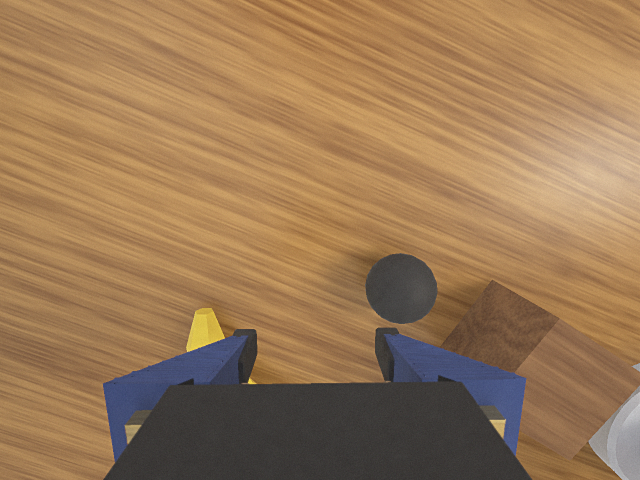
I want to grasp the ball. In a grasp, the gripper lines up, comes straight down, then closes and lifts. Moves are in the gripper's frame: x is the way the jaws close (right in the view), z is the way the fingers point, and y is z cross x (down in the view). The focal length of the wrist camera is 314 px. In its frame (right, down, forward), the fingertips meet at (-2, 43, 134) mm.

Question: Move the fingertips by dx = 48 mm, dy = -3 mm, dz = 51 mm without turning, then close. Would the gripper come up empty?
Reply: No.

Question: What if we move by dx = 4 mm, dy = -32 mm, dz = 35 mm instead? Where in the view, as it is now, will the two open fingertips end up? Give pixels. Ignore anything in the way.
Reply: (275, 250) and (372, 249)

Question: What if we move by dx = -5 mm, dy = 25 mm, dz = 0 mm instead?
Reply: (249, 394) and (362, 393)

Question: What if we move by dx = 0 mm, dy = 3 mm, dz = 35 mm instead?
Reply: (269, 313) and (362, 312)
